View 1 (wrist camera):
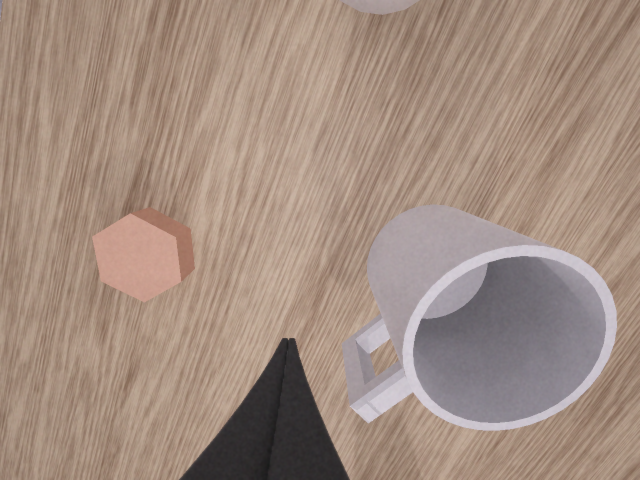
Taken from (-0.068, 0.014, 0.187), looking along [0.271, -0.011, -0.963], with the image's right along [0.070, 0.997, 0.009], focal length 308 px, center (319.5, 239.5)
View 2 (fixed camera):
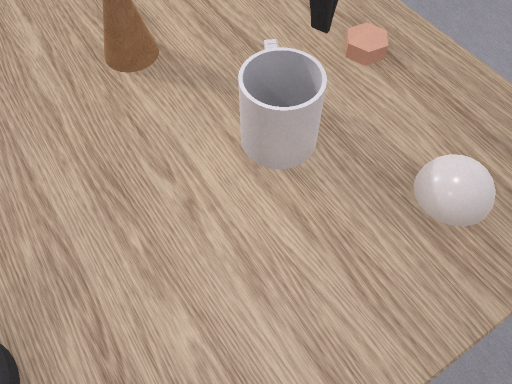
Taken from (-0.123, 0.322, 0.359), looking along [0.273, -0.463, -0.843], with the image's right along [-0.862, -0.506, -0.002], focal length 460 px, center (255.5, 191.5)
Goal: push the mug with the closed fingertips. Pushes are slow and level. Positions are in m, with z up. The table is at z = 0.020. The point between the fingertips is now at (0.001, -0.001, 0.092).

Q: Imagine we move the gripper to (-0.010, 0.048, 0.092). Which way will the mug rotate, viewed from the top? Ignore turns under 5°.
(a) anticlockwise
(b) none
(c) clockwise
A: c

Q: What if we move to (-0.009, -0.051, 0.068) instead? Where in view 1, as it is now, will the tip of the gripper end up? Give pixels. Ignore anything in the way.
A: (176, 308)

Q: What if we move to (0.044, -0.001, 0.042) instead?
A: (304, 366)

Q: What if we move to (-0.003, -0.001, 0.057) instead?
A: (295, 302)
